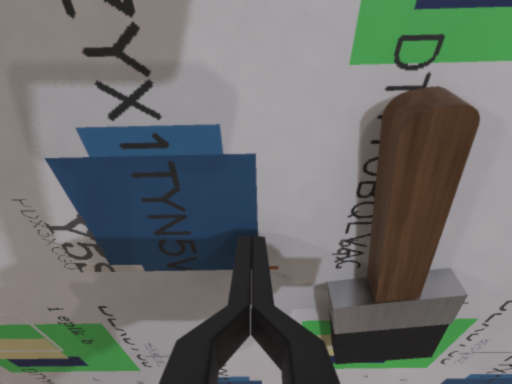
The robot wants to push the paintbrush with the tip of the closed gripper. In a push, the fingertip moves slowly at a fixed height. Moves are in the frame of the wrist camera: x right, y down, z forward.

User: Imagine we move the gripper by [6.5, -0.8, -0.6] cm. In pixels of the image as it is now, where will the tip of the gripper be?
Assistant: [426, 238]

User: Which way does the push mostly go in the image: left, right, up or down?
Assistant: right

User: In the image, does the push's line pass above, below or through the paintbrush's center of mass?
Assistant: Above it

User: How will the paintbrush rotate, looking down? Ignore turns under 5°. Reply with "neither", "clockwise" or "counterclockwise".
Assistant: clockwise
